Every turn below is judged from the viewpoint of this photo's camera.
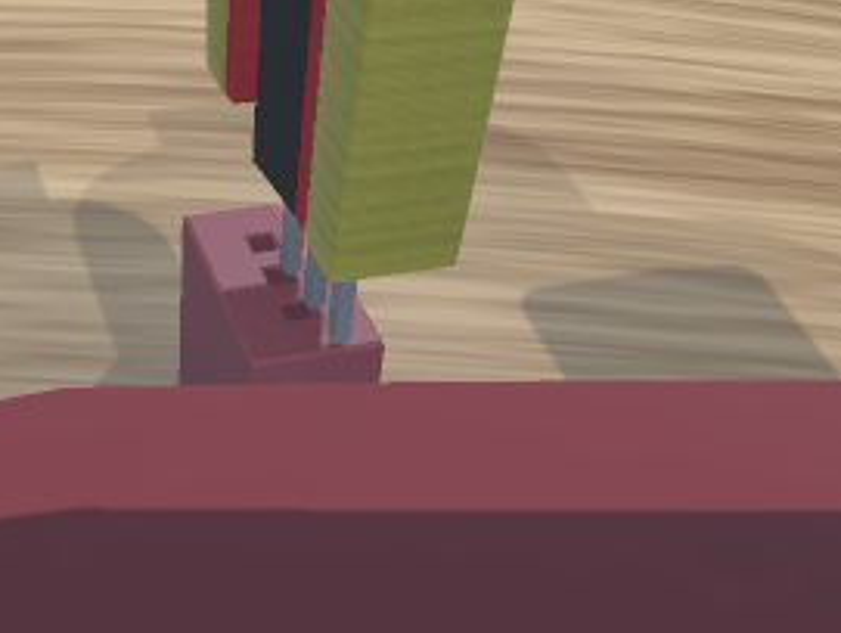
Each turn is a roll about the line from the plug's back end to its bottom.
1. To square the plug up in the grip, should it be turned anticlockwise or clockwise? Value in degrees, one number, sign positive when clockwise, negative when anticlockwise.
6
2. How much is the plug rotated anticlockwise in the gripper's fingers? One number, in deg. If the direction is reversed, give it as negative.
6
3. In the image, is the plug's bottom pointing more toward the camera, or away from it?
Away
